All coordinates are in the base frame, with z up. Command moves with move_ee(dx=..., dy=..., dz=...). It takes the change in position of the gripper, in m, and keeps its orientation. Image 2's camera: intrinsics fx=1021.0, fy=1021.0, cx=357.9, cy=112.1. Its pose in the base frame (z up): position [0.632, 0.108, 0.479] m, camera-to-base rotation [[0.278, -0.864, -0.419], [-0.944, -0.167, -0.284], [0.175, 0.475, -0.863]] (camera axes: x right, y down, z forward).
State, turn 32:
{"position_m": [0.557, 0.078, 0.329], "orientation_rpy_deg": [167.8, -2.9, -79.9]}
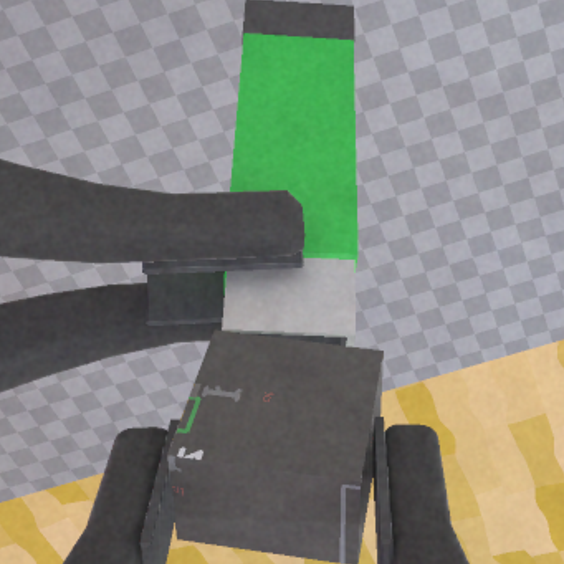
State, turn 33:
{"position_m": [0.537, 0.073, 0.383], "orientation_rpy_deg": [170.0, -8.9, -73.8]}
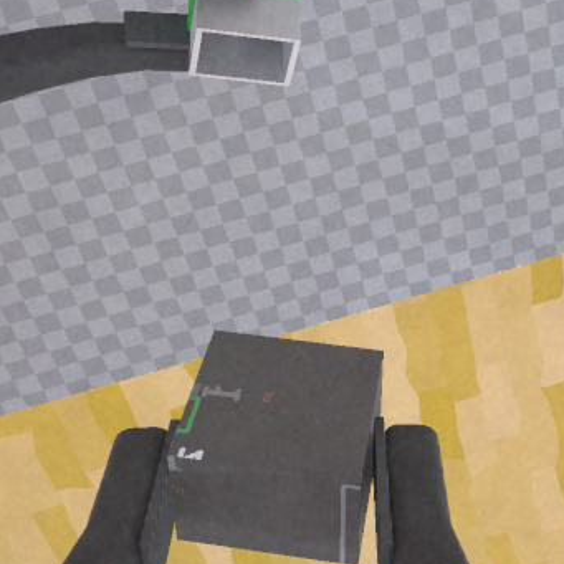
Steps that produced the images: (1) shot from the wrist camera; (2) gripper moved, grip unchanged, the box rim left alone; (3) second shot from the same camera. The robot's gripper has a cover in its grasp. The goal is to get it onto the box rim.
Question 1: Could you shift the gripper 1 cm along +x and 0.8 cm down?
move_ee(dx=0.010, dy=0.000, dz=-0.008)

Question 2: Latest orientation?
[170.0, -8.9, -73.8]
